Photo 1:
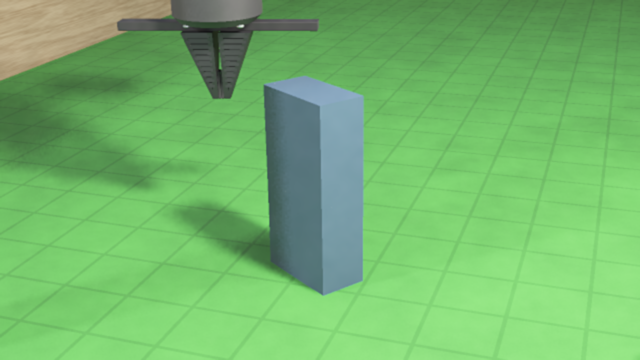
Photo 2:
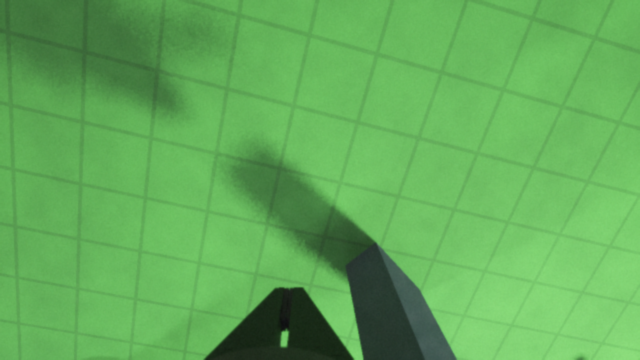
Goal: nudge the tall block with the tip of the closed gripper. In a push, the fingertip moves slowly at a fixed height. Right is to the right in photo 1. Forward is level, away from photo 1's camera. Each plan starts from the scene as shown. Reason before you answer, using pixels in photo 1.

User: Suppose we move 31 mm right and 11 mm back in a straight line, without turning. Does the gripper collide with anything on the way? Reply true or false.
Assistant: Path of the gripper's tip: [222, 97] to [267, 101]
Height above the table: 97 mm to 97 mm
Nothing is in the way.
Answer: false

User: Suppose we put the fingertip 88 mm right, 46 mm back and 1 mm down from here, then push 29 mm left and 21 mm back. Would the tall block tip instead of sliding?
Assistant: Center of mass: [314, 184]
Path: [356, 118] to [310, 129]
The push is 96 mm up, and the edge of the base is 16 mm past the center of mass.
Tipping takes table friction over about 0.2, and most tables have more.
Answer: Yes

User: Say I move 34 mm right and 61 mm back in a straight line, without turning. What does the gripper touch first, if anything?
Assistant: Path of the gripper's tip: [222, 97] to [267, 125]
Height above the table: 97 mm to 97 mm
After 47 mm, a finger hits the tall block at [271, 83].
Answer: The tall block
